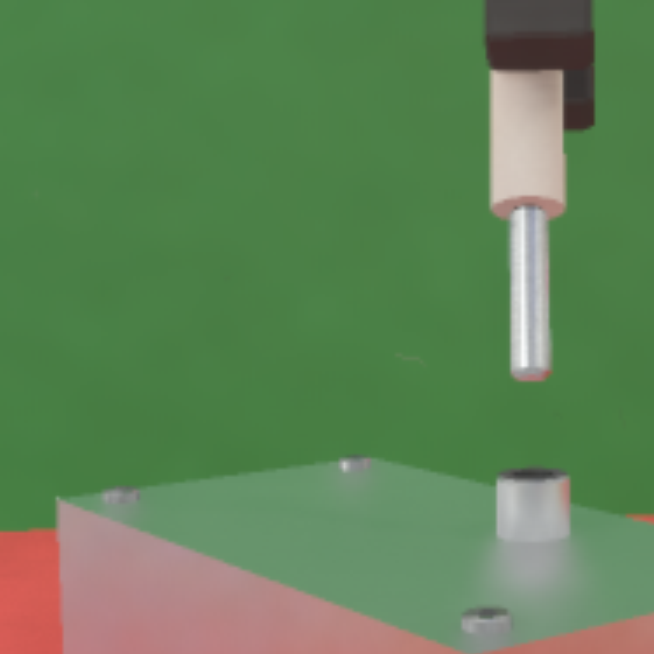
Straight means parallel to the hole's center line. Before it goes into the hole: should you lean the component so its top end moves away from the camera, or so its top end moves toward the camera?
toward
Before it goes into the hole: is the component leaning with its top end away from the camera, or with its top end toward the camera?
away
